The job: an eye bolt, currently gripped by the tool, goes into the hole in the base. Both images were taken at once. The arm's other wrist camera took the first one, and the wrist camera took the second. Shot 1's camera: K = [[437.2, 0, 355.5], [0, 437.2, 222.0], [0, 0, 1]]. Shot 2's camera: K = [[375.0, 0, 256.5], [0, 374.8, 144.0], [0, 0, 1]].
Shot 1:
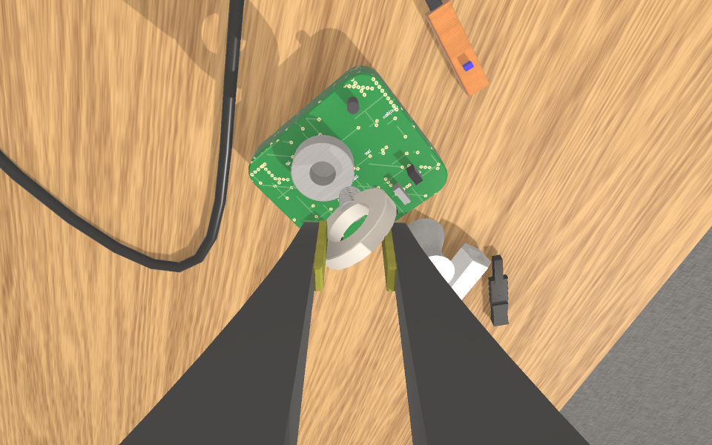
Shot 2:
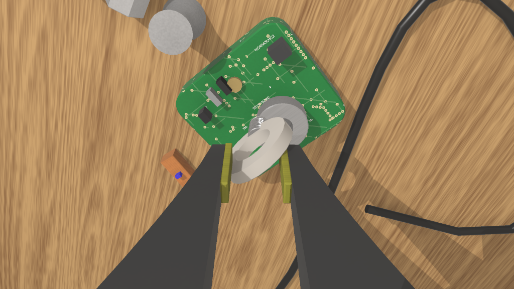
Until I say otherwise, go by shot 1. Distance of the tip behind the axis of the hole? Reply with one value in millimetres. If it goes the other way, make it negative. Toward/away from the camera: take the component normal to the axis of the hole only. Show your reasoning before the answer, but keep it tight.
Shot 1: tip at (350, 196), hole at (322, 173)
Shot 2: tip at (259, 124), hole at (282, 127)
Let g be the gap along the axis, d the offset away from shot 1's camera, and s the offset to the right in shot 1
s ≈ 9.6 mm
In shot 1 it looks 6.3 mm out along the axis: 0.41 g + 0.91 d - 0.07 s = 6.3
In shot 2 it looks -2.1 mm out along the axis: 0.45 g - 0.88 d - 0.16 s = -2.1
Solving: g = 7.3 mm, d = 4.4 mm
Answer: 4.4

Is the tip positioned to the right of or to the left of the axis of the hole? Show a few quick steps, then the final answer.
Tip at (350, 196), hole at (322, 173)
Gap along the axis ≈ 7.4 mm
Pushed straight in, it lands at (350, 186)
Its miss has a component of 27.9 px to the right
Scale that way ≈ 2.9 px/mm
Offset = 27.9 / 2.9 = 9.6 mm
Answer: Right

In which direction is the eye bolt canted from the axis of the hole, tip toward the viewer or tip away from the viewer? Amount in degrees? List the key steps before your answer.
Tip at (350, 196)
30 mm back along its center line: (356, 246)
If it were straight, that would be at (351, 245)
The difference has a component of 1.2 px away from the viewer
At about 3.05 px/mm, that's 1.2 / 3.05 = 0.4 mm
Its back end leans asin(0.4 / 30) = 1° that way, so its tip points toward the viewer
Answer: Toward, 1 deg

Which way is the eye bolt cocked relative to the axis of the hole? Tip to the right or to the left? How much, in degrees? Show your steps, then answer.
Tip at (350, 196)
30 mm back along its center line: (356, 246)
If it were straight, that would be at (351, 245)
The difference has a component of 4.6 px to the right
At about 3.63 px/mm, that's 4.6 / 3.63 = 1.3 mm
Its back end leans asin(1.3 / 30) = 2° that way, so its tip points to the left
Answer: Left, 2 deg
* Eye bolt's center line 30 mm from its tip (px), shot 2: (254, 165)
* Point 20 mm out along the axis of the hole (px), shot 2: (284, 152)
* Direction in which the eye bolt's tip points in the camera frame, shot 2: [0.06, -0.48, 0.88]
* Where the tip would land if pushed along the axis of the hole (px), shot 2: (259, 116)
